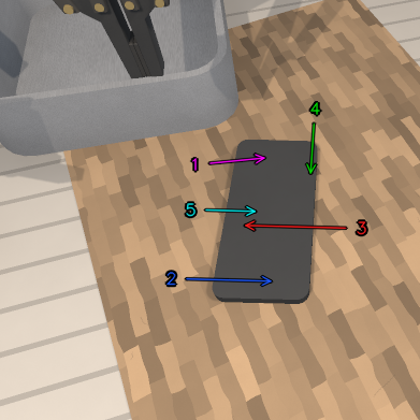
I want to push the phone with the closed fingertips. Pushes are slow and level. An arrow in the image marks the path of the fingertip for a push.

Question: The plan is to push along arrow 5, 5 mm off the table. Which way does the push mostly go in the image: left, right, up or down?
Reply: right

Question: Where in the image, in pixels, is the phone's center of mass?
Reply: [270, 213]

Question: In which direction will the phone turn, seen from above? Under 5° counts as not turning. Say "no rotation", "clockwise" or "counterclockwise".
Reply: no rotation
